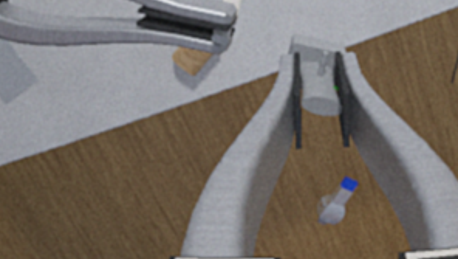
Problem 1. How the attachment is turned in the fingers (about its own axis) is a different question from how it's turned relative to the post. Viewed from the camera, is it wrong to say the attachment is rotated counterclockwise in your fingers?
Yes
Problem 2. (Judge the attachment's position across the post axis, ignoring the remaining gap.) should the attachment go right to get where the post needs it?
no
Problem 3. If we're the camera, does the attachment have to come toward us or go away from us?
toward us
